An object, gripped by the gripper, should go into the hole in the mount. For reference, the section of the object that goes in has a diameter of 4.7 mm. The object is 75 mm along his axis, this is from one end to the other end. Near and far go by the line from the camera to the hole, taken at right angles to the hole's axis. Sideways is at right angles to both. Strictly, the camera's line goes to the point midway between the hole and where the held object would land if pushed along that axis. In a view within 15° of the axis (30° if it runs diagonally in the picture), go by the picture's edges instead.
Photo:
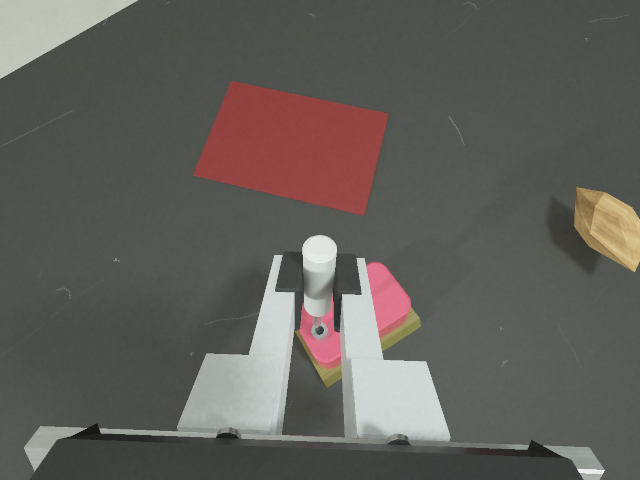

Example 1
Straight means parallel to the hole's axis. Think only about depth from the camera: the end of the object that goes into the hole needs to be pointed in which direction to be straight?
Away from the camera
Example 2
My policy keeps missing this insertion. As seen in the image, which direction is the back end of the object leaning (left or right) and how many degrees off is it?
Right, 10.7 degrees
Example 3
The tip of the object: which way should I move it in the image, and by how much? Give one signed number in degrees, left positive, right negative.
-10.7°
